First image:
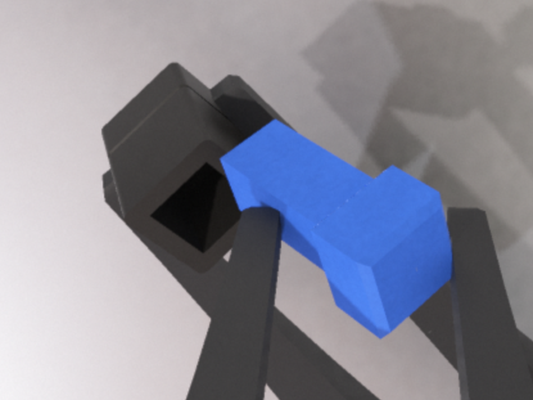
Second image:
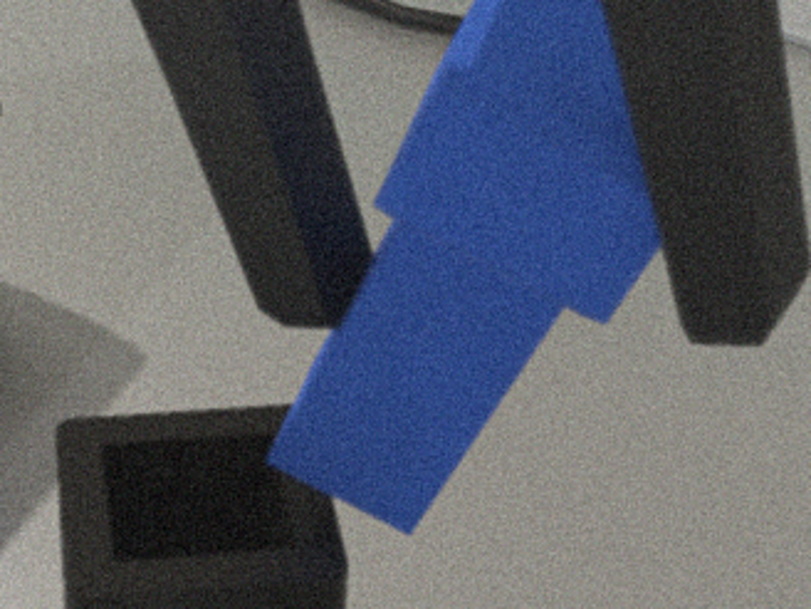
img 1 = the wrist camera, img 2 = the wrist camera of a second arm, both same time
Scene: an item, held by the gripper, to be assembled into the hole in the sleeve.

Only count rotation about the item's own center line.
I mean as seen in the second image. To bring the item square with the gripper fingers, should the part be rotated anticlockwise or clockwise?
clockwise
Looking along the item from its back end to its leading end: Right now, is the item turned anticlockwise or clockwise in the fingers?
anticlockwise
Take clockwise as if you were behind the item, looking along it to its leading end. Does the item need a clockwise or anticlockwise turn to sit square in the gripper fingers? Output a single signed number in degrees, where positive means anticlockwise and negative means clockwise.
-17
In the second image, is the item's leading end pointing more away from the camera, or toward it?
away
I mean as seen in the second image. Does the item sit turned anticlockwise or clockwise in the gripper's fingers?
anticlockwise
